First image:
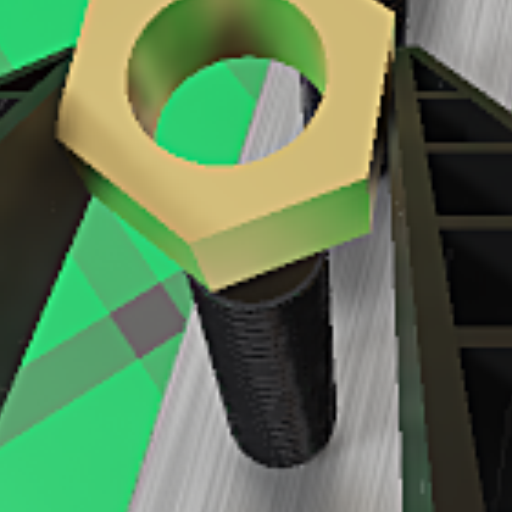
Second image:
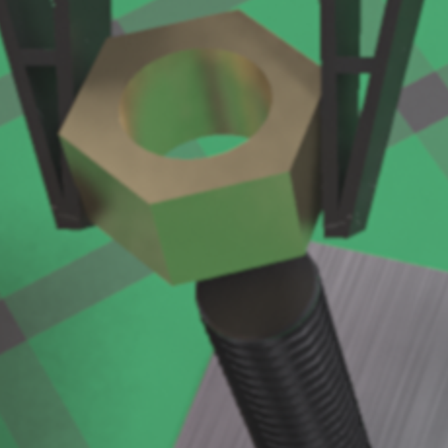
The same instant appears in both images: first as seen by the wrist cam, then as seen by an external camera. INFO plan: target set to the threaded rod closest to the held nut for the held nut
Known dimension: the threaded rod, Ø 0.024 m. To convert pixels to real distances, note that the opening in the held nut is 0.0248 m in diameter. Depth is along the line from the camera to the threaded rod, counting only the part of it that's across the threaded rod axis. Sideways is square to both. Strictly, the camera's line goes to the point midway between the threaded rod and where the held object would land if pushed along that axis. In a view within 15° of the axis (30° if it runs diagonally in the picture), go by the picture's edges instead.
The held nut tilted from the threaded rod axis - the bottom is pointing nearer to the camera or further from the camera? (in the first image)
further
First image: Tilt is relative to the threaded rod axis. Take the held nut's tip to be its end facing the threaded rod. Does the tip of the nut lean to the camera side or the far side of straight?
It leans to the far side, by 8°.
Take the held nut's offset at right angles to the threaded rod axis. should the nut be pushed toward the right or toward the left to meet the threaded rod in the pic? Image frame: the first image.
toward the left
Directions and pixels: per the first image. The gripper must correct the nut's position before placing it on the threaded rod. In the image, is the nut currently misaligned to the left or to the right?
To the right
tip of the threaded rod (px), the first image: (253, 239)
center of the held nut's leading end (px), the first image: (244, 137)
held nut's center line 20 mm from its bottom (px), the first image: (227, 73)
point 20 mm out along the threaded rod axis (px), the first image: (243, 177)
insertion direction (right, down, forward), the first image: [0.00, 0.54, 0.84]
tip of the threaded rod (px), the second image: (256, 284)
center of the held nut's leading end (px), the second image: (215, 188)
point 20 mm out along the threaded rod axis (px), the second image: (234, 224)
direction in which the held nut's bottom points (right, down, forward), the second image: [0.02, 0.56, 0.83]
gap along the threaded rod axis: 31 mm
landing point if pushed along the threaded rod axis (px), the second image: (250, 284)
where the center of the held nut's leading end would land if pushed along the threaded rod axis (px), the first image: (260, 239)
